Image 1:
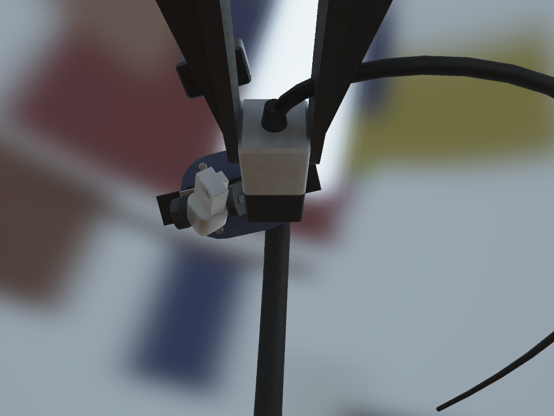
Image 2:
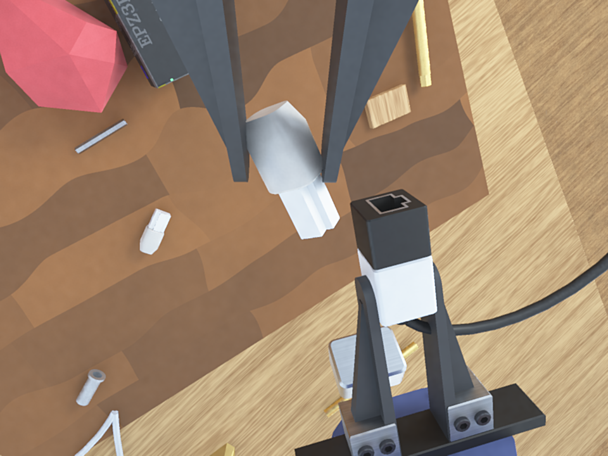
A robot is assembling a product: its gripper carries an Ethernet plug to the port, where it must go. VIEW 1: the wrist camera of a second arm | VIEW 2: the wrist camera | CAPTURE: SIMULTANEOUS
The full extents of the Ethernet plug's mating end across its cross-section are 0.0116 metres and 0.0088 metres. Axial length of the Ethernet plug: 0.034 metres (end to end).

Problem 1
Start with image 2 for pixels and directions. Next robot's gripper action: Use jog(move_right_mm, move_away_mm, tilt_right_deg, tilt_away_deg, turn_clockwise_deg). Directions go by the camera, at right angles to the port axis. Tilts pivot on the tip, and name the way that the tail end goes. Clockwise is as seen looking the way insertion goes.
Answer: jog(19.9, 12.6, 12, 4, -37)
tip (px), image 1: (212, 181)
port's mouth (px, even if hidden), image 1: (274, 198)
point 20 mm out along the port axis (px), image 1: (274, 225)
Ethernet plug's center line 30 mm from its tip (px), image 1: (206, 219)
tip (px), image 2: (319, 226)
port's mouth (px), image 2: (386, 203)
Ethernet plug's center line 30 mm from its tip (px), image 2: (273, 127)
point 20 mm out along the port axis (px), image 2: (377, 138)
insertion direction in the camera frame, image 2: [0.20, 0.90, 0.38]
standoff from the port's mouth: 1.4 mm
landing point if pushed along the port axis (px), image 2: (320, 230)
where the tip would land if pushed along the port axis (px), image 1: (211, 179)

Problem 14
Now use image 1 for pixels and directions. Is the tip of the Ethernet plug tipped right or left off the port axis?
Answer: right

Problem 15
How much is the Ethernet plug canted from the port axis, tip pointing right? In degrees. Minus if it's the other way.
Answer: 12

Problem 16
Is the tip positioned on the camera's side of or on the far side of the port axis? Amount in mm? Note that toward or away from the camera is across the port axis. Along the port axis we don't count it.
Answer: far side, 11.1 mm
